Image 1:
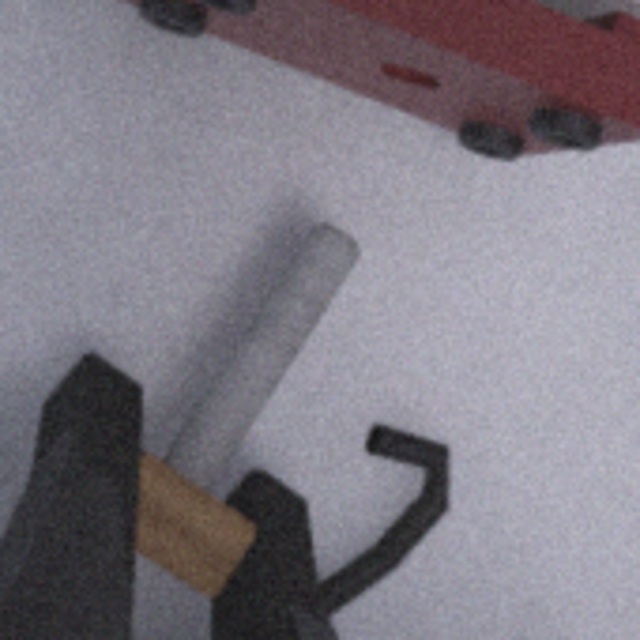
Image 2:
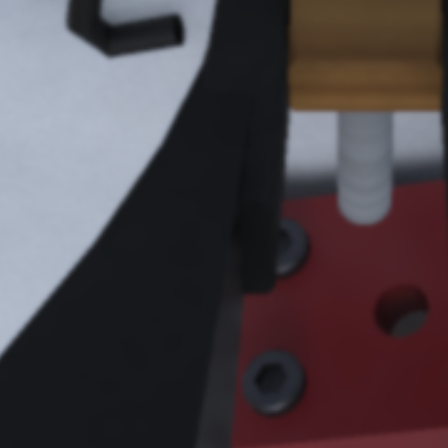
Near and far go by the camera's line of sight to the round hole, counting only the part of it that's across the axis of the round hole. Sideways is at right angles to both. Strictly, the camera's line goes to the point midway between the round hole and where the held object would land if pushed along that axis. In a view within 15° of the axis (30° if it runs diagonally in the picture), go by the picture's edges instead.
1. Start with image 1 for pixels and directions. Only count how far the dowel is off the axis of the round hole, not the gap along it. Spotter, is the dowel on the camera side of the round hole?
No
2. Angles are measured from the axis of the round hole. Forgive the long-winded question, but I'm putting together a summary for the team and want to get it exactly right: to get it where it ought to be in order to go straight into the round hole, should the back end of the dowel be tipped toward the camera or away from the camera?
Away
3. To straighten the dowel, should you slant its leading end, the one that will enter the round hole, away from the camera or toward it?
toward
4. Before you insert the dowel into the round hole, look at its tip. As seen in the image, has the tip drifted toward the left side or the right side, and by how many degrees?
The right side, 15 degrees
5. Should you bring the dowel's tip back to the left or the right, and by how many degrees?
The left, 15°
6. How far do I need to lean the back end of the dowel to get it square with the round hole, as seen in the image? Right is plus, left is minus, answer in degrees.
15°
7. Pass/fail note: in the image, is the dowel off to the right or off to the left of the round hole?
Off to the left
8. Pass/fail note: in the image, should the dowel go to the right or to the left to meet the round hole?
To the right
